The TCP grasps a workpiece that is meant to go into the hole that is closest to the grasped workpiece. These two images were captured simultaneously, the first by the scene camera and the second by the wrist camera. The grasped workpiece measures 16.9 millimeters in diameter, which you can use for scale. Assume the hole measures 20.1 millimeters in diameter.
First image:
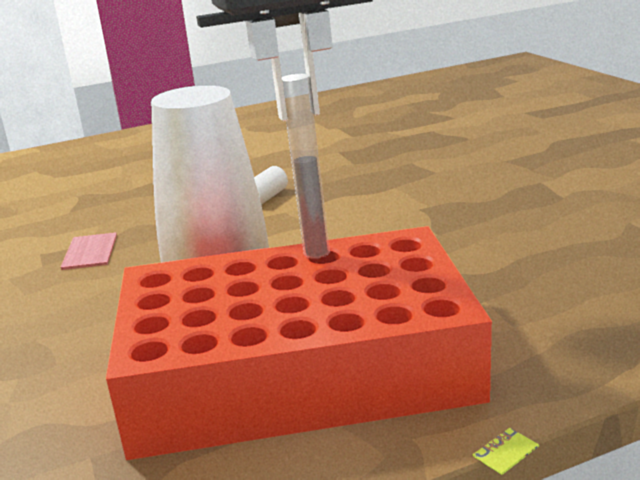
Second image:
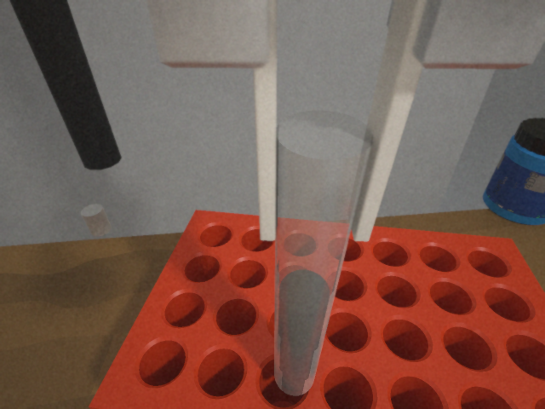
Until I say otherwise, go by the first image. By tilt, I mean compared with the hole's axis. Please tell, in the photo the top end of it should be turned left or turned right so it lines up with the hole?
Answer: right

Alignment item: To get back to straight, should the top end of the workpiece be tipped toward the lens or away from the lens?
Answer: The top end should be tipped 3.8° toward the lens.

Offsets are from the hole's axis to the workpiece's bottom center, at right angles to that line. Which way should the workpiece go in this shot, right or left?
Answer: It should go right.

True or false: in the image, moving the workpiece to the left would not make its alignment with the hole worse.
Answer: False

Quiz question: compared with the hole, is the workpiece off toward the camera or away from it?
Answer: Toward it

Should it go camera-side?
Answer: No.
